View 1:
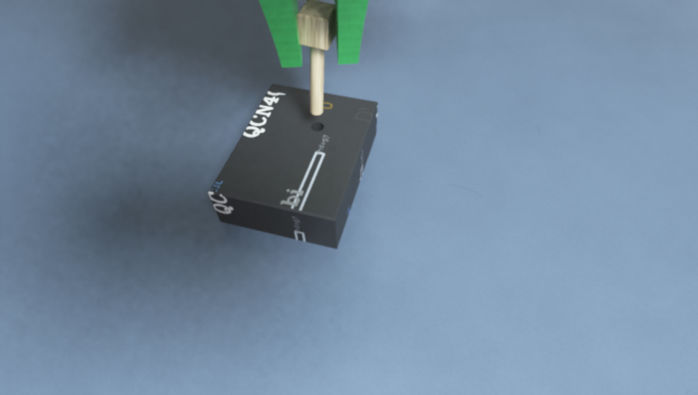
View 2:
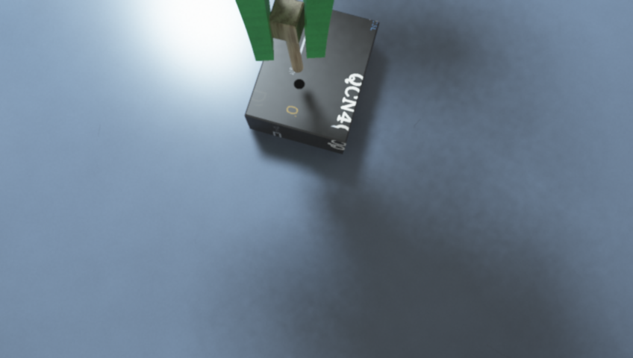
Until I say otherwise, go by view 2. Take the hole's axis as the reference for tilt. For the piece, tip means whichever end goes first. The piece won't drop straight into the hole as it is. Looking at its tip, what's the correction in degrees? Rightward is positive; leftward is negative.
-4°

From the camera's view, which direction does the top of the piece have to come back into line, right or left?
Right

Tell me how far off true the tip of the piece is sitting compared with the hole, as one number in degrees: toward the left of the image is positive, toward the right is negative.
-4°

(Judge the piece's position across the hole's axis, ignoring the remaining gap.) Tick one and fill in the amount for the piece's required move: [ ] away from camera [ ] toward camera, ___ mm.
Toward camera, 2.4 mm

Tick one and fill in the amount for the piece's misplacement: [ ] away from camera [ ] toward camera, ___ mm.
Away from camera, 2.4 mm
